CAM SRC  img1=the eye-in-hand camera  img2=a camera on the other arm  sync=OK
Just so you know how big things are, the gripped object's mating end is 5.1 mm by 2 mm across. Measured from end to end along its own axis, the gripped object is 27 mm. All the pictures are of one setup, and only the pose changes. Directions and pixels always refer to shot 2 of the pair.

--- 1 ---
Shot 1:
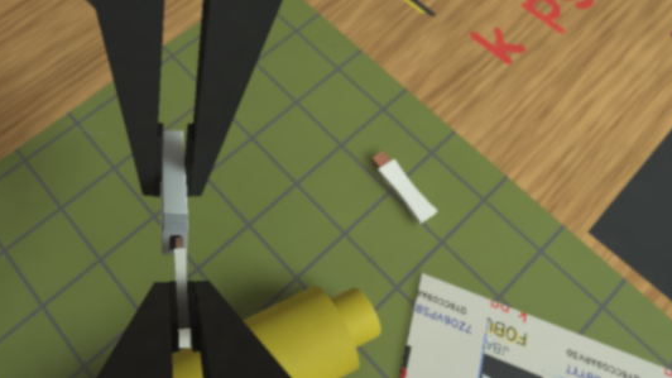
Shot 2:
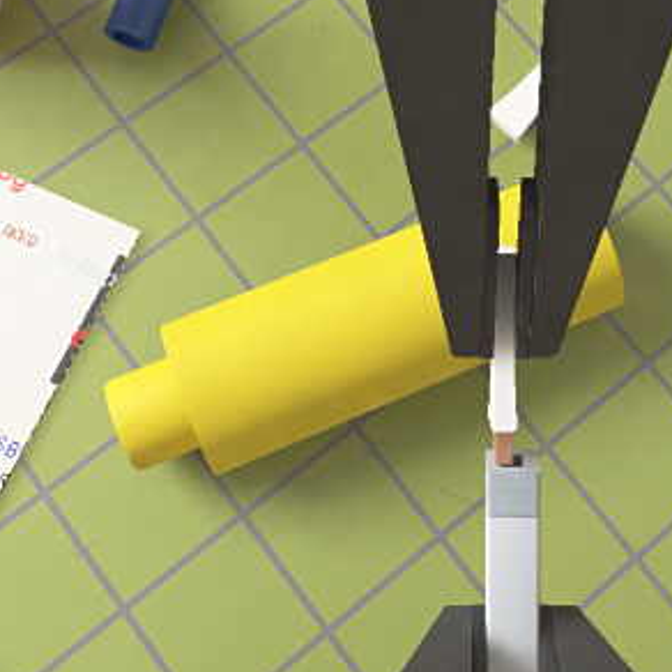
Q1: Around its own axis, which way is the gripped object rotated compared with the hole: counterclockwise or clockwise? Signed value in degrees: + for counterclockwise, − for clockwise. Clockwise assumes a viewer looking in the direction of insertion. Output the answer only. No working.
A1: +3
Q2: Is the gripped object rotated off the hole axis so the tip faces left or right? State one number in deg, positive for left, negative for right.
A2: 0
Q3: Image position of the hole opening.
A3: (512, 460)

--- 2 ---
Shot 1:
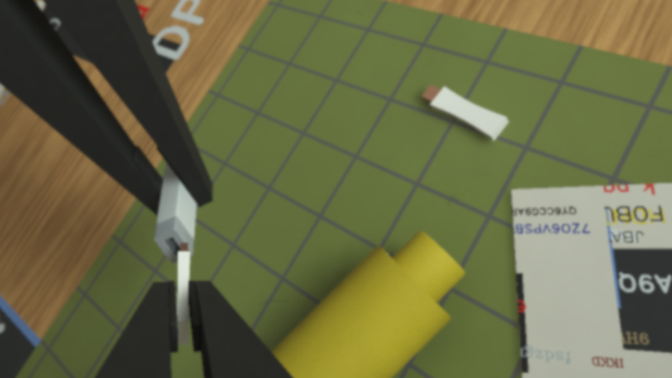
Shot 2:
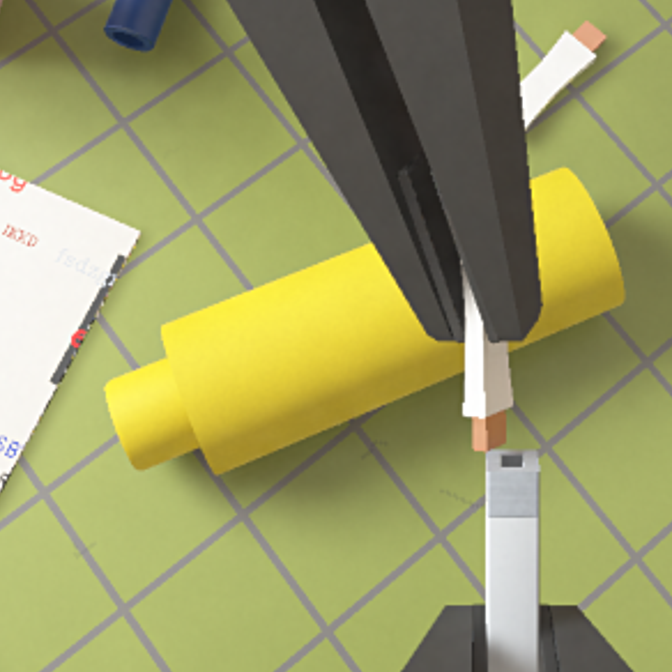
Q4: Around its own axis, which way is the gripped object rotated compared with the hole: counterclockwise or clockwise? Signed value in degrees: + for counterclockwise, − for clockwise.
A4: -31
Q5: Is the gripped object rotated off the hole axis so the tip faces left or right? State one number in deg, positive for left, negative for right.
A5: -2
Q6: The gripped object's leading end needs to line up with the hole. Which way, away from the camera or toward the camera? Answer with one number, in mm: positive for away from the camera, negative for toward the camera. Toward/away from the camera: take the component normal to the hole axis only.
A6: -1.0
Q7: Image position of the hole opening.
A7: (512, 460)

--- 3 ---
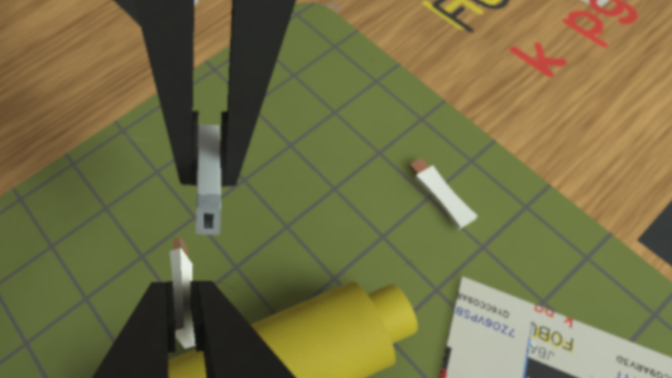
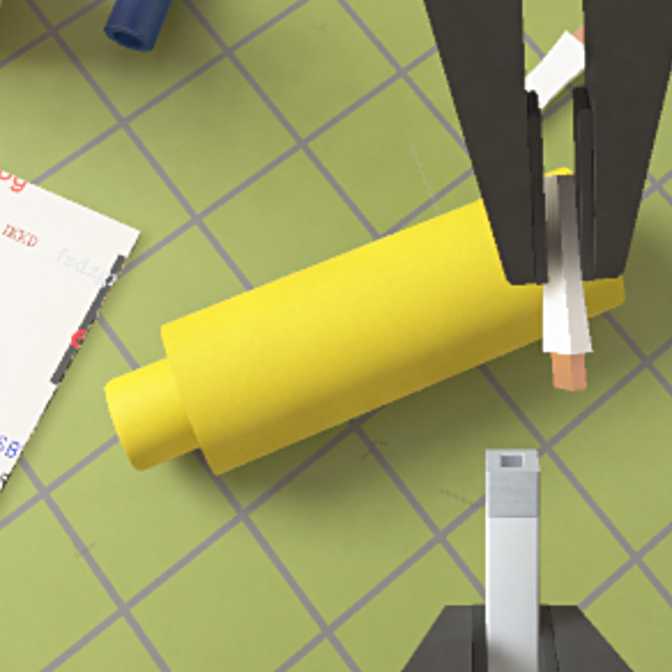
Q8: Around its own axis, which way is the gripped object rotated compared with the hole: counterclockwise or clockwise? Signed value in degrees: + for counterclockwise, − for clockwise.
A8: +24
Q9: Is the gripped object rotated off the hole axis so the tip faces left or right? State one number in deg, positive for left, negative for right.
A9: -4
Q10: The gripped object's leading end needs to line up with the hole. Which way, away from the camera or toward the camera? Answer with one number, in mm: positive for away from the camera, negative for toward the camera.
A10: +1.0
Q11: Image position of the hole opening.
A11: (512, 460)
